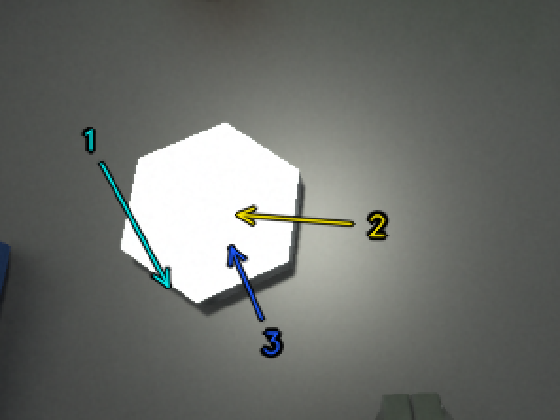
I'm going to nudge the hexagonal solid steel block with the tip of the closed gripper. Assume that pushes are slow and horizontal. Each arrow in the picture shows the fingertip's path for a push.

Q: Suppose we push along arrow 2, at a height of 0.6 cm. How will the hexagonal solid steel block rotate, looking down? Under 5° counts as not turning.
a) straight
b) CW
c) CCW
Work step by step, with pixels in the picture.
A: The push goes from (351, 224) to (238, 214).
In the picture, it goes mostly left.
The center of mass is at (215, 213).
The push's line passes through the center of mass.
Pushing left, through the center of mass, slides it with almost no turn.
Answer: a
